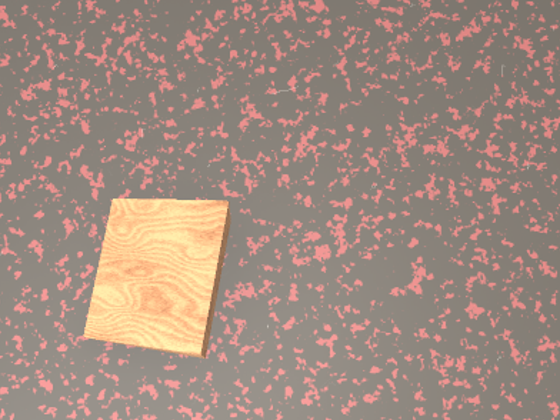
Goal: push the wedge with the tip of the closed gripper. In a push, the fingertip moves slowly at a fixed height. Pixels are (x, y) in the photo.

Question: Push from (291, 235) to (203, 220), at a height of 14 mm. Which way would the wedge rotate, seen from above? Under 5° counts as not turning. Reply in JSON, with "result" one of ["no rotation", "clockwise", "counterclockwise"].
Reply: {"result": "counterclockwise"}
